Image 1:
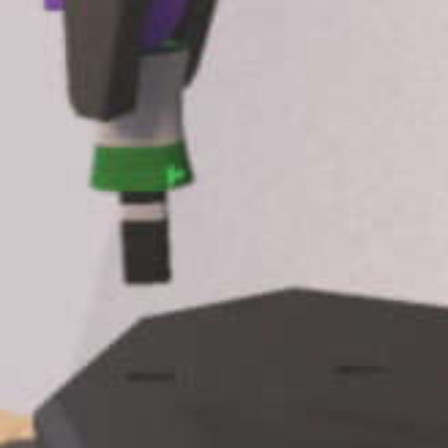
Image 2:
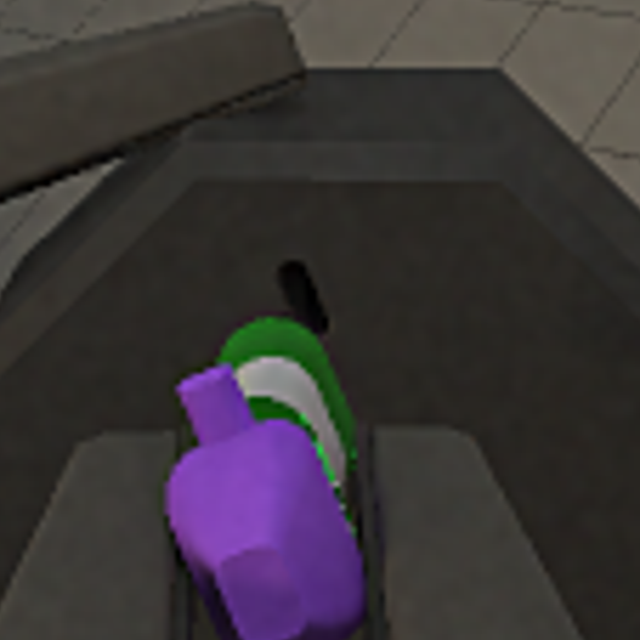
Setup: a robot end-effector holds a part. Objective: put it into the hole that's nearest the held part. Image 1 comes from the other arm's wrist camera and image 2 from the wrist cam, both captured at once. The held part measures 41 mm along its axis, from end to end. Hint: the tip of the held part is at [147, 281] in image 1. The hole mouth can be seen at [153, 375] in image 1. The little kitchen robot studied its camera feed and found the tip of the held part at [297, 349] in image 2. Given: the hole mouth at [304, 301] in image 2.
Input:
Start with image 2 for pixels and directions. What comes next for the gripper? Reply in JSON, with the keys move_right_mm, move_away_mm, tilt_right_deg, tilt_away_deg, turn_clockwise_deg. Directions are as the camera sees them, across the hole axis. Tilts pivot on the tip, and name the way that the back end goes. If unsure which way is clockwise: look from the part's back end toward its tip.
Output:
{"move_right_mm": 0.0, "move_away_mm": 0.1, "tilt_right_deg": 0, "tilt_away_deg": 0, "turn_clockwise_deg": 0}

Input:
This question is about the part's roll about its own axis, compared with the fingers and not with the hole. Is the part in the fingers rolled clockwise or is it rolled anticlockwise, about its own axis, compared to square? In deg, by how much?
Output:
22° anticlockwise
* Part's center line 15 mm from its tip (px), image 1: [140, 153]
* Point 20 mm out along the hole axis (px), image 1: [144, 208]
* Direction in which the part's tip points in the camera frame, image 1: [0.02, 0.97, 0.23]
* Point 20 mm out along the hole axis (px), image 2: [291, 393]
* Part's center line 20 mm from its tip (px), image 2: [281, 454]
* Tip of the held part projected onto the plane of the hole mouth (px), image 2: [304, 300]
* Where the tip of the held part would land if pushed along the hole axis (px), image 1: [152, 375]
